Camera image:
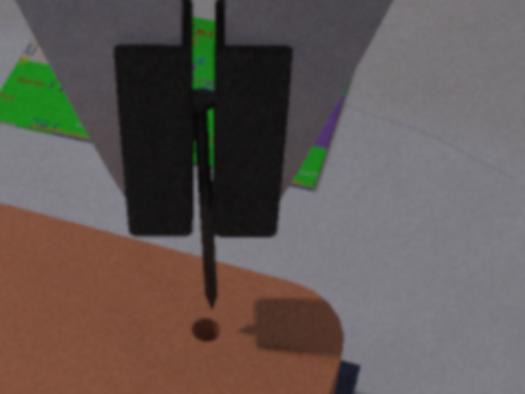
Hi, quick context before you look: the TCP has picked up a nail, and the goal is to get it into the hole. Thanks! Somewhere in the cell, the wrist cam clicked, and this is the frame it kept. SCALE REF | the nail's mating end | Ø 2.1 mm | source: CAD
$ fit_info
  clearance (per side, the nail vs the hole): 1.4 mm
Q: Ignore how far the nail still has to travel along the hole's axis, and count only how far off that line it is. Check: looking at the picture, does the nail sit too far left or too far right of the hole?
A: Too far right
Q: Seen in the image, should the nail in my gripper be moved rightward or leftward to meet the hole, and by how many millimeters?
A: Leftward, 0.9 mm
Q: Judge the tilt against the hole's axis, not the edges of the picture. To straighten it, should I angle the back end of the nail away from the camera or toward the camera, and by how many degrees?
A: Toward the camera, 10 degrees
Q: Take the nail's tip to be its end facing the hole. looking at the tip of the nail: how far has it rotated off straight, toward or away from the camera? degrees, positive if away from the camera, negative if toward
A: -10°
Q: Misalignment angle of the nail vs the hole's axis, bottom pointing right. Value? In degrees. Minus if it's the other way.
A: 3
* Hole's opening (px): (206, 329)
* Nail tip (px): (212, 309)
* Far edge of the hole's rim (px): (206, 317)
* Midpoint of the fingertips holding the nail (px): (203, 212)
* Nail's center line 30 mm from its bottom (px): (202, 153)
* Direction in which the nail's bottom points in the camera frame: [0.06, 0.71, 0.71]
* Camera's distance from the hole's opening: 17.0 cm
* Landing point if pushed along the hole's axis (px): (211, 329)
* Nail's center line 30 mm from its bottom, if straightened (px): (214, 177)
